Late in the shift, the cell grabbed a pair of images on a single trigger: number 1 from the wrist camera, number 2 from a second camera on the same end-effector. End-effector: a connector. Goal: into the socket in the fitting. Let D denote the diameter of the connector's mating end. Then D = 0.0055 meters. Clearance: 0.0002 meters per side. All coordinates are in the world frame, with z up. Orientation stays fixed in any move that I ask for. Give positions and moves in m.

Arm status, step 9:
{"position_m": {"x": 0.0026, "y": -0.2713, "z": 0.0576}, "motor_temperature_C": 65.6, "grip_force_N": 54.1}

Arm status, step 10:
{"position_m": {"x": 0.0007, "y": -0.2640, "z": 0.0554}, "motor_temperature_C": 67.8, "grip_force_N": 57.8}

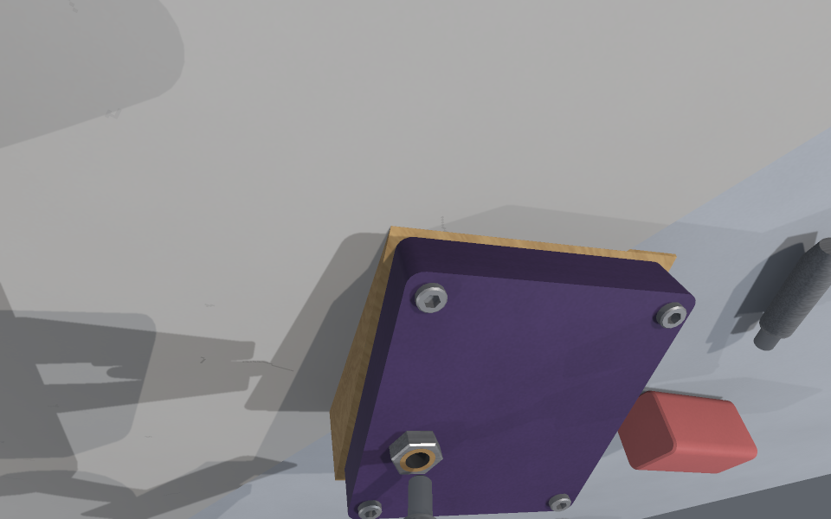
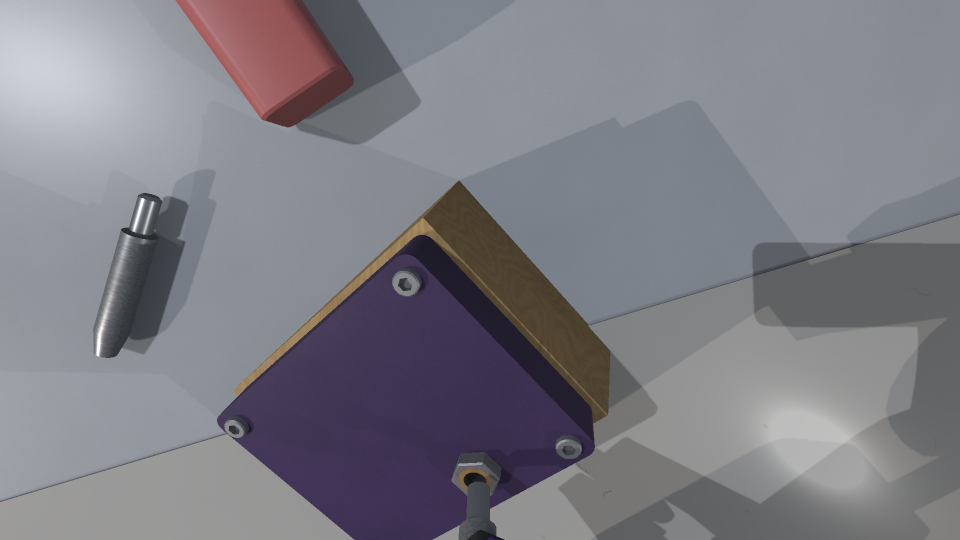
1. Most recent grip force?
57.8 N
